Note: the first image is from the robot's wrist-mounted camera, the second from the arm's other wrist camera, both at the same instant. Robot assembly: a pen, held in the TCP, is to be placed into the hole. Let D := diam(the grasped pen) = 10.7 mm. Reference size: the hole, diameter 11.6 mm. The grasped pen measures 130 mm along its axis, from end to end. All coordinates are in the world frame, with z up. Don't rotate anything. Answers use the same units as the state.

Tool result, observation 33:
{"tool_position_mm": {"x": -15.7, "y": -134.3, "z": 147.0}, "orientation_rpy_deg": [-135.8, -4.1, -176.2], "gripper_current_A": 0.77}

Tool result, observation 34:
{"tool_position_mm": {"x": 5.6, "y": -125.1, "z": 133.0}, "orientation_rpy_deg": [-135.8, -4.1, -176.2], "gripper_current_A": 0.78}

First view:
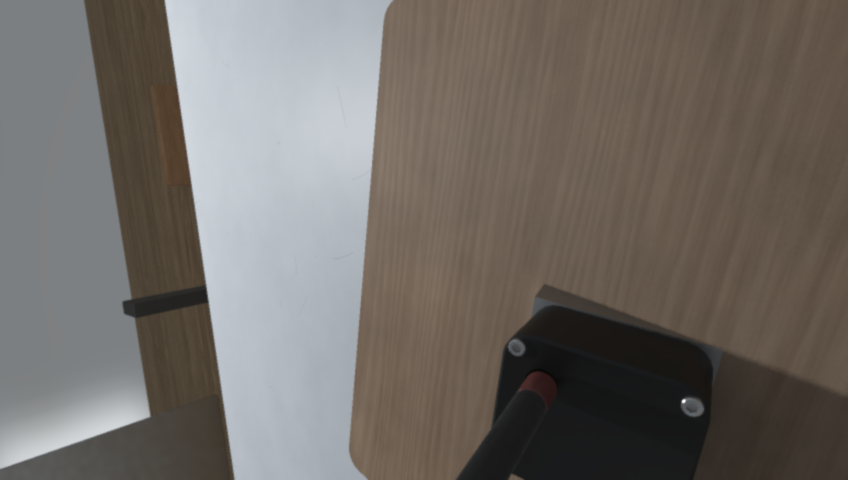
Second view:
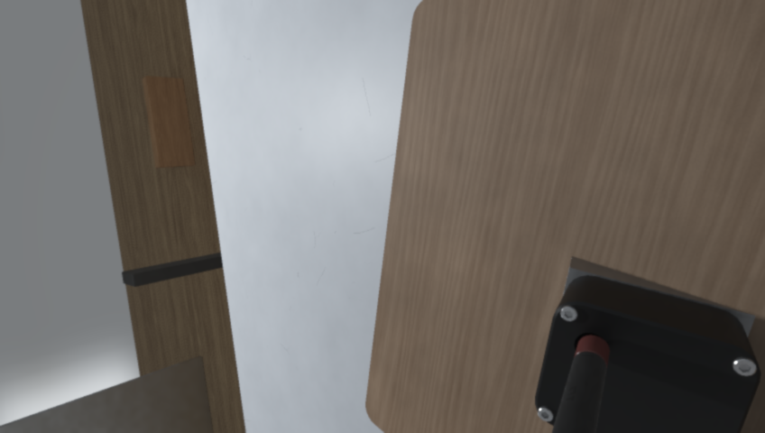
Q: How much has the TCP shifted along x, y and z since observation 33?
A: {"x": 21.3, "y": 9.2, "z": -14.0}
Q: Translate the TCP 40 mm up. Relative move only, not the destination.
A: {"x": 0.0, "y": 0.0, "z": 40.0}
